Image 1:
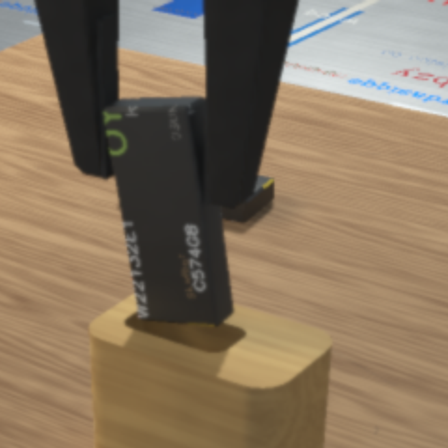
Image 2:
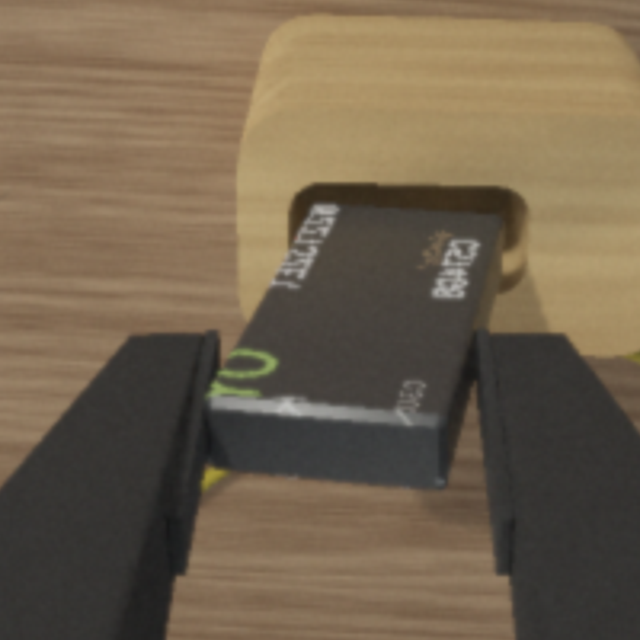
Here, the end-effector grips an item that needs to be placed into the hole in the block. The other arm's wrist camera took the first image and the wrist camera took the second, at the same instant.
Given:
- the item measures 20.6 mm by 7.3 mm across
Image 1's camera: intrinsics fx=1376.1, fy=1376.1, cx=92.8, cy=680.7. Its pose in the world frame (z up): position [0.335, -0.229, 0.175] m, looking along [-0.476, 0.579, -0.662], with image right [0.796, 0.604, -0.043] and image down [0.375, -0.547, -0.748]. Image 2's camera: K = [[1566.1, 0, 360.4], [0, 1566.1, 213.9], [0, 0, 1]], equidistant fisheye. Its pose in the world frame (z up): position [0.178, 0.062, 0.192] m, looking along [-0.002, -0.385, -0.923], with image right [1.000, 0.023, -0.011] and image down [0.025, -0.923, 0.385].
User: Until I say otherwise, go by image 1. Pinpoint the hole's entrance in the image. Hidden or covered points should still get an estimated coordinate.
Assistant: (184, 327)
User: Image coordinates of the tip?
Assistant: (186, 317)
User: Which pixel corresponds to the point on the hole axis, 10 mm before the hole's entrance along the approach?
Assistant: (184, 283)
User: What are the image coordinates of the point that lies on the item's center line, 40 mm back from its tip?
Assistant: (157, 123)
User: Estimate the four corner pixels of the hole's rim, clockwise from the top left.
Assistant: (117, 324), (151, 301), (252, 331), (219, 356)
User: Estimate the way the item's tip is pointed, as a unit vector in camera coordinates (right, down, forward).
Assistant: [0.18, 0.80, 0.57]
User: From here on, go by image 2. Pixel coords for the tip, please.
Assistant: (408, 238)
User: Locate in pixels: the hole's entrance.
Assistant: (408, 239)
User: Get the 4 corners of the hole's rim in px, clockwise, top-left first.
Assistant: (288, 180), (532, 187), (524, 295), (288, 290)
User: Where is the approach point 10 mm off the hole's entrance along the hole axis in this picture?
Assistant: (410, 278)
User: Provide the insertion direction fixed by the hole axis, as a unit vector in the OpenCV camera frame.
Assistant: [0.01, -0.38, 0.92]
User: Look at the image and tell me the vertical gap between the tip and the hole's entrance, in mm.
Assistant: 1.8 mm
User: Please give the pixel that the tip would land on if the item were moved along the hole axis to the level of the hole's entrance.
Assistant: (408, 231)
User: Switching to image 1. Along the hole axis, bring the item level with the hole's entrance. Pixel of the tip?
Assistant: (186, 325)
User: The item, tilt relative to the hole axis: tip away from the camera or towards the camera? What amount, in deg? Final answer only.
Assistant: Towards, 6 deg
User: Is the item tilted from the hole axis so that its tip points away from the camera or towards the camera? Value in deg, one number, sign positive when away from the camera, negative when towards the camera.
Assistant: -6
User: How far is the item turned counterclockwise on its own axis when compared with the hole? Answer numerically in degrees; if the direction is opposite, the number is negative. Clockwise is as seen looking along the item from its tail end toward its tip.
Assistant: 2
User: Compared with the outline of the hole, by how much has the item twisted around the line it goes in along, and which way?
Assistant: Anticlockwise, 2°.
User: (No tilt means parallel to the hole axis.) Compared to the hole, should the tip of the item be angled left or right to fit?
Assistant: Left.
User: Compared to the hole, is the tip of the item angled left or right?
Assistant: Right.
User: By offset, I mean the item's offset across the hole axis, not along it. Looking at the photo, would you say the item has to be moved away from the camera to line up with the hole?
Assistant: No
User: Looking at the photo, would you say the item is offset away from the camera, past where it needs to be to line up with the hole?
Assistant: Yes
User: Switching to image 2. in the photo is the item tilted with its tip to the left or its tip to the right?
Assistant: right
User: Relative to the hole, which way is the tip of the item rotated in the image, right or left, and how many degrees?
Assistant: Right, 10 degrees
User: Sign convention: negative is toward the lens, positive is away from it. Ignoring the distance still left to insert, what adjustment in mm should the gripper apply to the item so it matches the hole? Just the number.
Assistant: 0.9
